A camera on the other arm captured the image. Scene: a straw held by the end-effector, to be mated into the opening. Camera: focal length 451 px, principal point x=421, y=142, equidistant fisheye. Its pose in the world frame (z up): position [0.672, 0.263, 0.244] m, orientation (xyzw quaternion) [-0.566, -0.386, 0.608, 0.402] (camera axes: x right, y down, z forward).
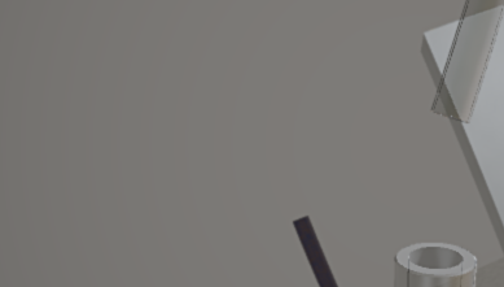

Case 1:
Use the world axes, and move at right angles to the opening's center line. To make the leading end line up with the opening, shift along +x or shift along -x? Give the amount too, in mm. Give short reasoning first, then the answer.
Move right ≈ -1.5 mm, along [0.01, 0.91, -0.42]
Move to the far side ≈ -9.2 mm, along [-0.98, 0.10, 0.19]
x: -1.5 × 0.01 + -9.2 × -0.98 = 9.0 mm
Answer: +x, 9.0 mm
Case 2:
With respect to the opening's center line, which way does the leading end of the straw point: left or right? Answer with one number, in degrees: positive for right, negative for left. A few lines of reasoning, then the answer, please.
Leading end at x=450, y=117
20 mm back along its center line: x=478, y=25
If it were straight, that would be at x=453, y=18
The difference has a component of 25.9 px right
At about 4.9 px/mm, that's 25.9 / 4.9 = 5.3 mm
Its back end leans asin(5.3 / 20) = 15° that way, so its leading end points left
Answer: -15
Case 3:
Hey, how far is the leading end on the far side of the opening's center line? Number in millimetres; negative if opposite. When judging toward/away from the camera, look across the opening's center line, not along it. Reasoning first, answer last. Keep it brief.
Leading end at x=450, y=117, opening at x=435, y=257
Gap along the axis ≈ 26.5 mm
Pushed straight in, it lands at x=443, y=240
Its miss has a component of 17.3 px to the far side
Scale that way ≈ 1.88 px/mm
Offset = 17.3 / 1.88 = 9.2 mm
Answer: 9.2
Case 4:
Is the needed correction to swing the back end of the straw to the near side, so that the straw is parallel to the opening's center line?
Yes
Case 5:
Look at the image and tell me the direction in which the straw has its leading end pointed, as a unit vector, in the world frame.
[-0.06, -0.64, -0.76]
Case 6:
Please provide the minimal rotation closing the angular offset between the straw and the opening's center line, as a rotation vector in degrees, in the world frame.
[15, 7, -7]
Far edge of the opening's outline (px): x=436, y=246
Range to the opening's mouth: 8.9 cm
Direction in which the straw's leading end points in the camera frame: [-0.31, 0.95, 0.02]
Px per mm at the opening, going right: 5.1
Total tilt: 18°
